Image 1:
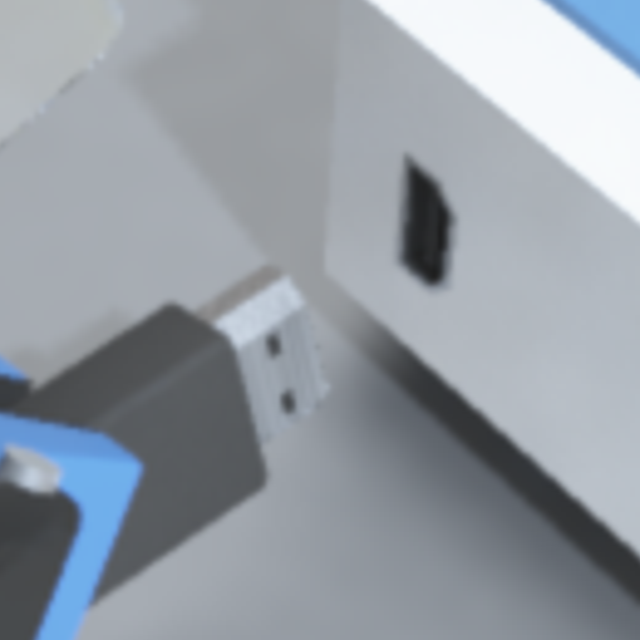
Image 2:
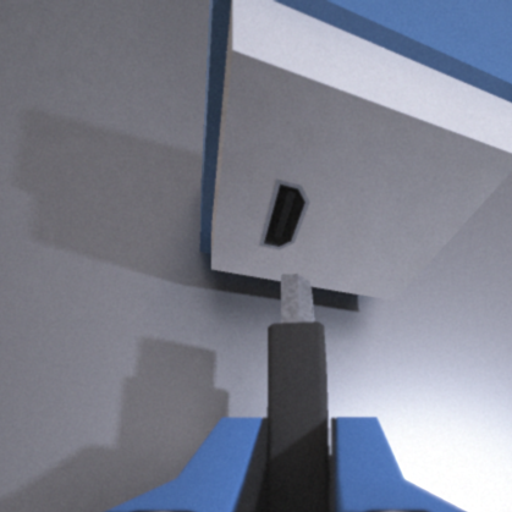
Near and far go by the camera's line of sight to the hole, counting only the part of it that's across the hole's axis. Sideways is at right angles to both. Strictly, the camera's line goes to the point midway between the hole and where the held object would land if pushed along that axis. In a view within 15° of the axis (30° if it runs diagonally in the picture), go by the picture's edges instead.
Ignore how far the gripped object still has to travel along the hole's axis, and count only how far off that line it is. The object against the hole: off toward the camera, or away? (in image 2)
toward the camera
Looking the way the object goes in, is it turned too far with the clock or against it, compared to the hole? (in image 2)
Against it
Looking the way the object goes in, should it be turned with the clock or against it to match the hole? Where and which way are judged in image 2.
With it
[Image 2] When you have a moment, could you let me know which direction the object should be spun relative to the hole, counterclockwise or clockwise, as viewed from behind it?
Clockwise
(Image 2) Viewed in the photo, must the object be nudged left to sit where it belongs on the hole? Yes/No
Yes
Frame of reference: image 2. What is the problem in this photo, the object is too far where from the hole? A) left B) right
B
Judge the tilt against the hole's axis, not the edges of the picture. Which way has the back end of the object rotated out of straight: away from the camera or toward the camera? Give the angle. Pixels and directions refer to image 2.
Toward the camera, 2°
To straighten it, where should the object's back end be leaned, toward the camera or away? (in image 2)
It should be leaned away from the camera.
